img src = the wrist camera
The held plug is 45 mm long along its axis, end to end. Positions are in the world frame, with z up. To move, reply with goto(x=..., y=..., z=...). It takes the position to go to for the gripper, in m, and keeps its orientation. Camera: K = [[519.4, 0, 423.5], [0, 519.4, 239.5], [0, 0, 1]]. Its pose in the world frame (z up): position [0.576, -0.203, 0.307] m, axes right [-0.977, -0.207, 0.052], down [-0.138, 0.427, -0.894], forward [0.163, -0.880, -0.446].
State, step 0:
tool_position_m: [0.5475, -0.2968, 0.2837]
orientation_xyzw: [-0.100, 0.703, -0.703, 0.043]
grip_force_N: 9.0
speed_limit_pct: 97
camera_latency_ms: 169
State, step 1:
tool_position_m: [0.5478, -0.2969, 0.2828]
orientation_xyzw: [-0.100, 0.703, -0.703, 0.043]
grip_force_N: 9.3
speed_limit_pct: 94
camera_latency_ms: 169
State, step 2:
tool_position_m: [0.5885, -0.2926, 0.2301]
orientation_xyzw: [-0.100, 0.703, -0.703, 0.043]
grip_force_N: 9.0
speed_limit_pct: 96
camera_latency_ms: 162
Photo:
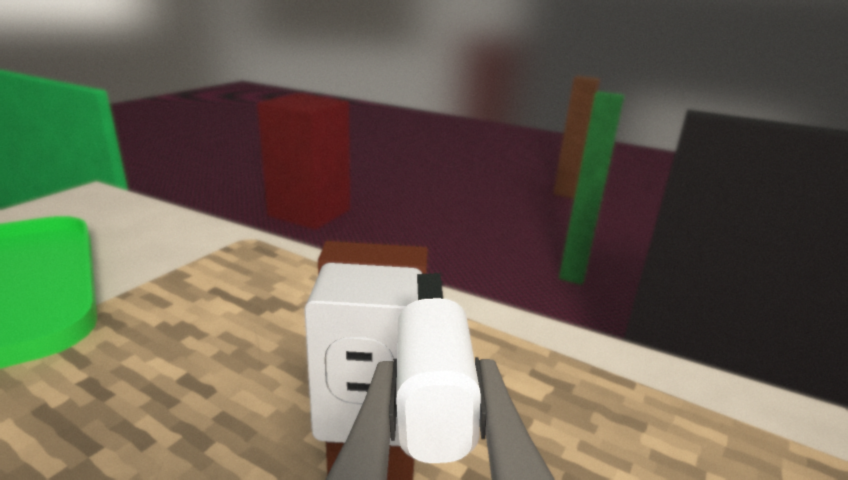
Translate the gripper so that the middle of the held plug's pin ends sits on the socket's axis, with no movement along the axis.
goto(x=0.6089, y=-0.2889, z=0.1923)

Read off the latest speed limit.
96%
